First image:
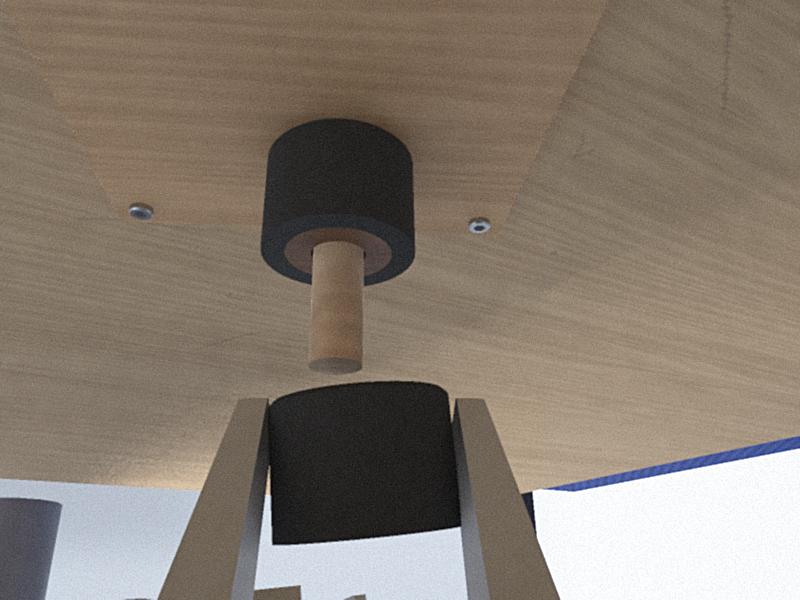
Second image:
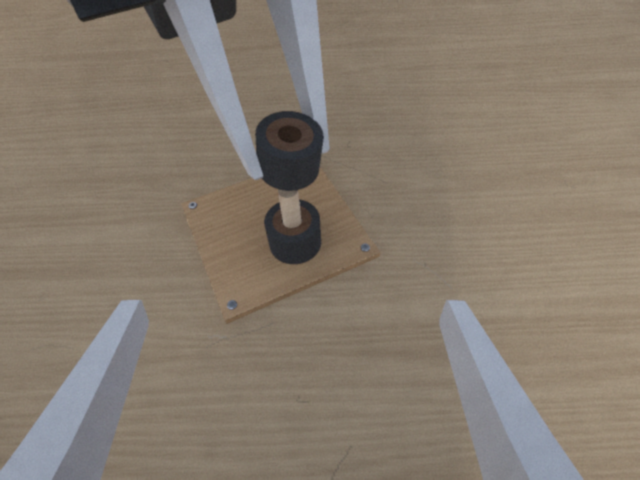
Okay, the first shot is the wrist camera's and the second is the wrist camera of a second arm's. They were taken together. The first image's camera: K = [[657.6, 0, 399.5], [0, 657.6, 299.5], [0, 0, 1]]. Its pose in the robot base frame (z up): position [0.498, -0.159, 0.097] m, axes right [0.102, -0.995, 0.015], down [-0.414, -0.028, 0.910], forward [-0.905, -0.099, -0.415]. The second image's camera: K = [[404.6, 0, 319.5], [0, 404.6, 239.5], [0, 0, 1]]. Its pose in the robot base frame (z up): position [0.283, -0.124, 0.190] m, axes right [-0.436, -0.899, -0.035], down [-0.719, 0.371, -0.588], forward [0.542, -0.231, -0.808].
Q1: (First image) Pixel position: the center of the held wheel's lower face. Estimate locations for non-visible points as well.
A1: (358, 397)

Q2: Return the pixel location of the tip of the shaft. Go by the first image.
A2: (335, 366)

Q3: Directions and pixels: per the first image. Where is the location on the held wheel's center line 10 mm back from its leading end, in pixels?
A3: (363, 467)

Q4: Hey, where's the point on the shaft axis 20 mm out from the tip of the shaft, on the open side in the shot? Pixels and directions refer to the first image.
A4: (332, 497)

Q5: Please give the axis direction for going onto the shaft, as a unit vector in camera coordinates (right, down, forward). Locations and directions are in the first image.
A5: [-0.02, -0.91, 0.41]

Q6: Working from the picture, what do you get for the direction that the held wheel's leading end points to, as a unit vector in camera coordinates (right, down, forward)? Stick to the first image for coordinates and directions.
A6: [-0.09, -0.95, 0.30]

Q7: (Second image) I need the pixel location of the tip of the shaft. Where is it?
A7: (287, 190)

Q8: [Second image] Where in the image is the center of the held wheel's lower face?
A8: (288, 167)

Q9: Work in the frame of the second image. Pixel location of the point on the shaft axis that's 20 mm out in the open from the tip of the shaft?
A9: (282, 154)

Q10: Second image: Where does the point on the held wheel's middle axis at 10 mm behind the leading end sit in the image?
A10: (289, 150)

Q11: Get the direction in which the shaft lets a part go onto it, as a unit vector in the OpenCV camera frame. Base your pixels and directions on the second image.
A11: [0.04, 0.59, 0.81]

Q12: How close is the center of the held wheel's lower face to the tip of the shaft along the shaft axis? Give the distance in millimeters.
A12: 6.7 mm

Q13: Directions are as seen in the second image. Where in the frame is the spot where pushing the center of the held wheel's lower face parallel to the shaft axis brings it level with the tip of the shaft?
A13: (289, 179)

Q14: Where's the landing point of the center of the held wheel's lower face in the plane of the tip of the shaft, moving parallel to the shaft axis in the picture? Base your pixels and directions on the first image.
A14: (358, 354)

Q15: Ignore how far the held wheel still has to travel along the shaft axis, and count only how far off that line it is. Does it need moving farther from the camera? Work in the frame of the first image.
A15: Yes.

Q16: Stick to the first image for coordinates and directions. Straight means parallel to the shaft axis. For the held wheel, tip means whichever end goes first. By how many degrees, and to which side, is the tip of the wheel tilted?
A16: 5.0° to the left

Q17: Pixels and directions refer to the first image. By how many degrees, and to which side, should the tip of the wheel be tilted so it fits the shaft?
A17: 5.0° to the right

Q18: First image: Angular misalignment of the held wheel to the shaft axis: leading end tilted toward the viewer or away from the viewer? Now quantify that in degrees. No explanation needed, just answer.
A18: 6.7° toward

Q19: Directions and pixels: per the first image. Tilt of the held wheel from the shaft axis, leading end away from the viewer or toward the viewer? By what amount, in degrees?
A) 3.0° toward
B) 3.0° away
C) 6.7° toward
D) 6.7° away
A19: C

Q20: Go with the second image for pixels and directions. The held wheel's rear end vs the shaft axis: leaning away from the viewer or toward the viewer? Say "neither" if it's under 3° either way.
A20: Toward
